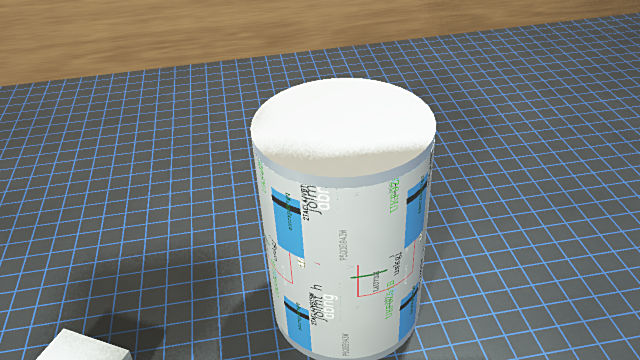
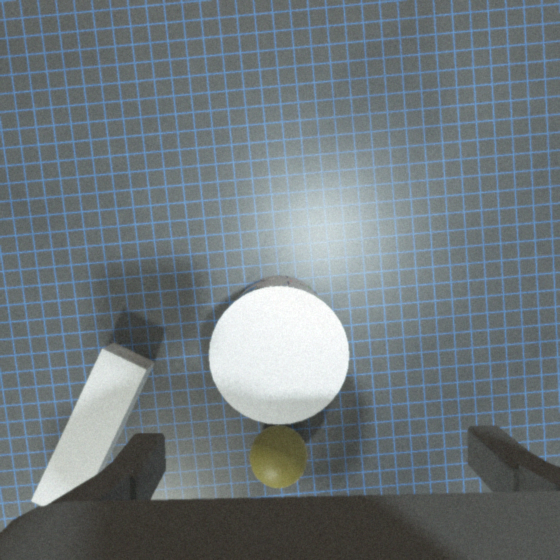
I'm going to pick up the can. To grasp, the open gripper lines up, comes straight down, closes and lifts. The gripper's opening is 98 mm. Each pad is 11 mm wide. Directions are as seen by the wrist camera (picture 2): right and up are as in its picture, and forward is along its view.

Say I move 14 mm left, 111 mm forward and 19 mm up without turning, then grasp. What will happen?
It's held firmly, and lifts cleanly.

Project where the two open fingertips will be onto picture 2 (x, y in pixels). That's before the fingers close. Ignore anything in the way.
(194, 342) and (359, 339)

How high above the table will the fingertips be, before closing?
83 mm

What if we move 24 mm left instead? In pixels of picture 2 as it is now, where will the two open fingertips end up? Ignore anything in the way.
(92, 452) and (393, 445)

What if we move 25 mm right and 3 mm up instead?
(241, 442) and (542, 435)

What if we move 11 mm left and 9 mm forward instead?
(142, 442) and (424, 436)
